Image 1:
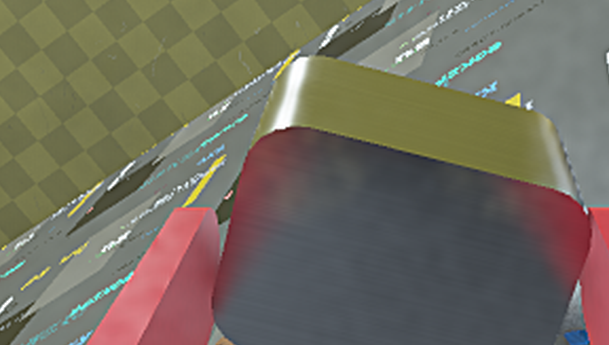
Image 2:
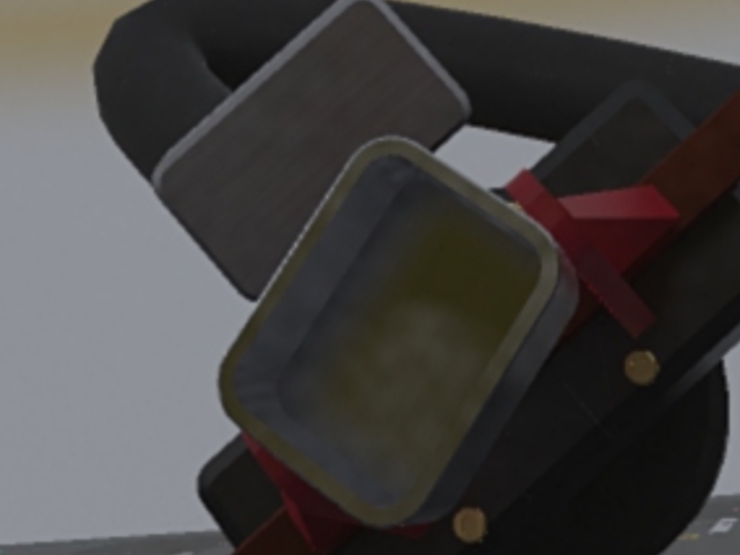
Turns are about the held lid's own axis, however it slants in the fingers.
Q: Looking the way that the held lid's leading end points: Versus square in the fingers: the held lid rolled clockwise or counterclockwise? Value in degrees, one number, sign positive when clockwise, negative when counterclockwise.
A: 15
